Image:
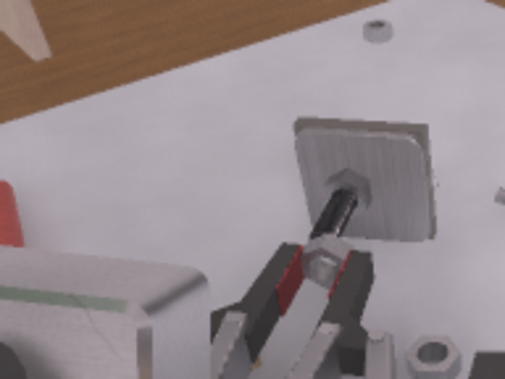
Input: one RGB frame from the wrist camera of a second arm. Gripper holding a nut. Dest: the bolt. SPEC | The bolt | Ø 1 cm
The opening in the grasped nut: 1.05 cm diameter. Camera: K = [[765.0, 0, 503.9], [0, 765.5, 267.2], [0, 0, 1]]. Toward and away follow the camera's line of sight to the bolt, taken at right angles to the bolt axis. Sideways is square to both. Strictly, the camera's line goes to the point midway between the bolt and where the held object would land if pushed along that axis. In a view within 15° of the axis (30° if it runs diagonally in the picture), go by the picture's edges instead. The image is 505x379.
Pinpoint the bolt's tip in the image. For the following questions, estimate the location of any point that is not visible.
(321, 243)
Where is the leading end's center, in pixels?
(332, 253)
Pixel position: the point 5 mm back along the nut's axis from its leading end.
(327, 262)
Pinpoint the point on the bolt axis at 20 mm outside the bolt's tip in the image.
(301, 279)
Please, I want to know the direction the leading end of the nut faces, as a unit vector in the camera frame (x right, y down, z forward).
[0.14, -0.63, 0.77]
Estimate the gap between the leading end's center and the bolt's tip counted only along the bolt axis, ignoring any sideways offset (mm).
5.7
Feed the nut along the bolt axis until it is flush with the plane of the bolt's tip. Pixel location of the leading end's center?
(337, 243)
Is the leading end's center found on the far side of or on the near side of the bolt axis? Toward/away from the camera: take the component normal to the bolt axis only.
near side
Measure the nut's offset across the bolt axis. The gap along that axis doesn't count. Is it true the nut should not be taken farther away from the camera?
No
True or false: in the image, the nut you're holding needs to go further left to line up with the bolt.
True
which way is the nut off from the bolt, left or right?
right
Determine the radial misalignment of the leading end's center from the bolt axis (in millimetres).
6.0
